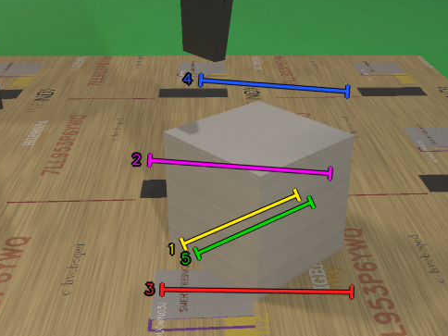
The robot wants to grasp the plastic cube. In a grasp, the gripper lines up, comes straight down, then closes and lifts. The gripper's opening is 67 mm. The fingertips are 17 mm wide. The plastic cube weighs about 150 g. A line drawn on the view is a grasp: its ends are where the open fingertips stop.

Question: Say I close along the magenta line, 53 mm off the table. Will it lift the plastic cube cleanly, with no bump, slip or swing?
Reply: No.
